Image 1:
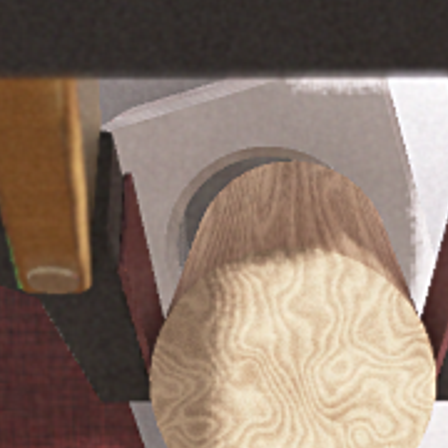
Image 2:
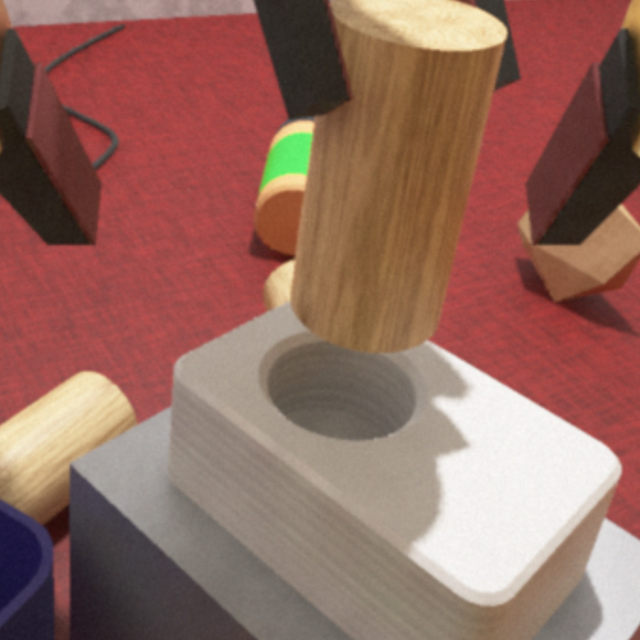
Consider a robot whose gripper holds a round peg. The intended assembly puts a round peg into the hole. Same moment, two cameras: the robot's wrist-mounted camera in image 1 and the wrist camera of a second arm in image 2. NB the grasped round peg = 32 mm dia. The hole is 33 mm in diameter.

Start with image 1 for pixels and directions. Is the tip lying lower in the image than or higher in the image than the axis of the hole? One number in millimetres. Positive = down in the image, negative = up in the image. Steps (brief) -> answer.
Tip at [291, 258], hole at [268, 249]
Gap along the axis ≈ 17.4 mm
Pushed straight in, it lands at [290, 238]
Its miss has a component of 11.7 px up in the image
Scale that way ≈ 5.5 px/mm
Offset = 11.7 / 5.5 = 2.1 mm
Answer: -2.1
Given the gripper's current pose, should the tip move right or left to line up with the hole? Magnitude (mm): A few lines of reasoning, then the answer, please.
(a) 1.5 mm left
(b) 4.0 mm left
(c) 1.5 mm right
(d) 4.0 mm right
Tip at [291, 258], hole at [268, 249]
Gap along the axis ≈ 17.4 mm
Pushed straight in, it lands at [290, 238]
Its miss has a component of 22.6 px right
Scale that way ≈ 5.59 px/mm
Offset = 22.6 / 5.59 = 4.0 mm
Answer: b
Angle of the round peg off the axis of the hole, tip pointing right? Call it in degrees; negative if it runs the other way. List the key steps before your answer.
Tip at [291, 258]
50 mm back along its center line: [292, 350]
If it were straight, that would be at [296, 342]
The difference has a component of 3.6 px left
At about 8.16 px/mm, that's 3.6 / 8.16 = 0.4 mm
Its rear end leans asin(0.4 / 50) = 0° that way
Answer: 0
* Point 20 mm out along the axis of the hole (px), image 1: [266, 274]
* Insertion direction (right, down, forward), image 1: [0.00, -0.27, 0.96]
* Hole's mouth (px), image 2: [343, 380]
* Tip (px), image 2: [364, 304]
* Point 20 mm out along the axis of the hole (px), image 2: [356, 304]
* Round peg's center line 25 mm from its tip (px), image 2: [383, 202]
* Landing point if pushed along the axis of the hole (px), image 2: [353, 370]
